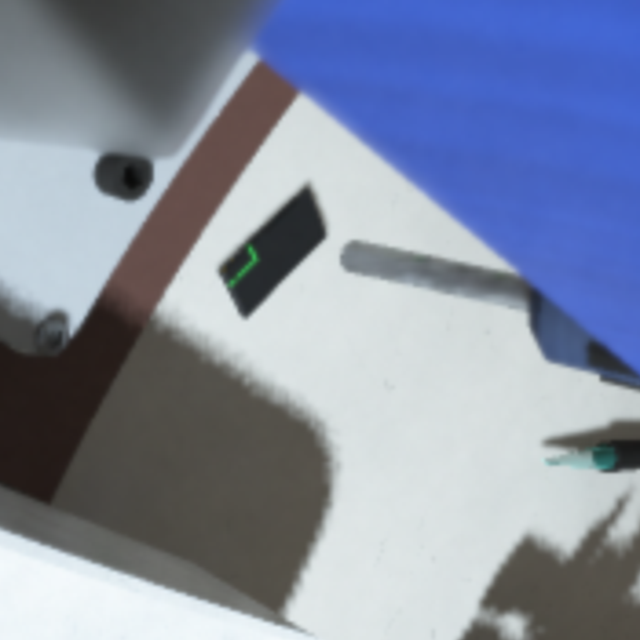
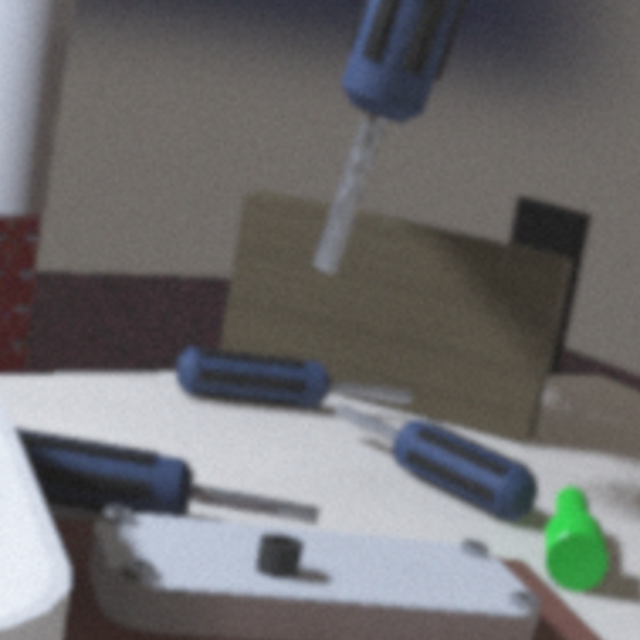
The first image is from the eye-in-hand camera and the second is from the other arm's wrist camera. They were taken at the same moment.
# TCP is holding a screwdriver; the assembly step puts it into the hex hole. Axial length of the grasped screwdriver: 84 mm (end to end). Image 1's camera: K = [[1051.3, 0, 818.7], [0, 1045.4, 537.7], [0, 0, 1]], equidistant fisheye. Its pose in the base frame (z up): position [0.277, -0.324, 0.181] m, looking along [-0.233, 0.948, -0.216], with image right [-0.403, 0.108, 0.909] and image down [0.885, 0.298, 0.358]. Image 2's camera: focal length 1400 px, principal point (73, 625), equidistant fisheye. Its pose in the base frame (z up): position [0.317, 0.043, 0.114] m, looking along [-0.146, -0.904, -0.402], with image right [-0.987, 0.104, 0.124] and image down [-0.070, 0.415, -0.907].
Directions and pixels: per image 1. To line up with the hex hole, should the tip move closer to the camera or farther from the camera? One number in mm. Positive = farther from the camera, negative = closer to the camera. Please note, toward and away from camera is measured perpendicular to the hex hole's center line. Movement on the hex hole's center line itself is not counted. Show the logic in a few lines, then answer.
Image 1: tip at (347, 255), hex hole at (133, 176)
Image 2: tip at (323, 268), hex hole at (282, 540)
Let g be the gap along the axis, d the offset away from image 1's camera, and s the offset downward in image 1
s ≈ 2.1 mm
In image 1 it looks 33.4 mm out along the axis: 0.58 g + 0.81 d - 0.01 s = 33.4
In image 2 it looks 53.1 mm out along the axis: 0.95 g - 0.25 d - 0.2 s = 53.1
Solving: g = 56.5 mm, d = 0.8 mm
Answer: -0.8

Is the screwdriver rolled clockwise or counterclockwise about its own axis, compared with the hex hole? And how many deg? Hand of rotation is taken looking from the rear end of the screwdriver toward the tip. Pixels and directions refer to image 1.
Unclear from this view: probably between 34 degrees clockwise and 8 degrees counterclockwise. A closer look or another angle would help.

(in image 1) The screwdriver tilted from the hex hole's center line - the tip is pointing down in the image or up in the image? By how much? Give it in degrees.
down, 5 degrees

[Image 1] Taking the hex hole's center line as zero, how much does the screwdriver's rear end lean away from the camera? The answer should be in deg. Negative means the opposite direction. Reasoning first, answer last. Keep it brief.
If it were straight, the screwdriver would be seen about 48° from end-on
It's seen about 57° from end-on
Its rear end leans 57 - 48 = 9° farther from the camera, so its tip points closer to the camera
Answer: 9

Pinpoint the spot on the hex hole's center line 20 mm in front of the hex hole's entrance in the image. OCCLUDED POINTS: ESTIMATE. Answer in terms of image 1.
(198, 194)

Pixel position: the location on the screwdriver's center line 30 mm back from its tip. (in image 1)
(532, 295)

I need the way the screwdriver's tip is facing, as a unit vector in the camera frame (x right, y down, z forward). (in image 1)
[-0.96, -0.27, 0.07]

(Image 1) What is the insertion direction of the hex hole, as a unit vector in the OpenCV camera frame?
[-0.91, -0.36, 0.22]

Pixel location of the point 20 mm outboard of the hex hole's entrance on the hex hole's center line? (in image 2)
(299, 448)

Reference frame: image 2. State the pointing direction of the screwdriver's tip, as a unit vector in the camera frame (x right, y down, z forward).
[-0.27, 0.84, 0.48]

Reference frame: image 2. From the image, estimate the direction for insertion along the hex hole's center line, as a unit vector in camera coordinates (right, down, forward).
[-0.12, 0.91, 0.40]

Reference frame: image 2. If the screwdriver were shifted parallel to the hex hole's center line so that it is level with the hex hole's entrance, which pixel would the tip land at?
(275, 542)

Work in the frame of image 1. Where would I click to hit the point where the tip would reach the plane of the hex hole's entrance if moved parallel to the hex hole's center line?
(131, 188)

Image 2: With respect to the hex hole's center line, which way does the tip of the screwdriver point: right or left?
left

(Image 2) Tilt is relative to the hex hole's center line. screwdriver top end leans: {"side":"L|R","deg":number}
{"side":"R","deg":9}
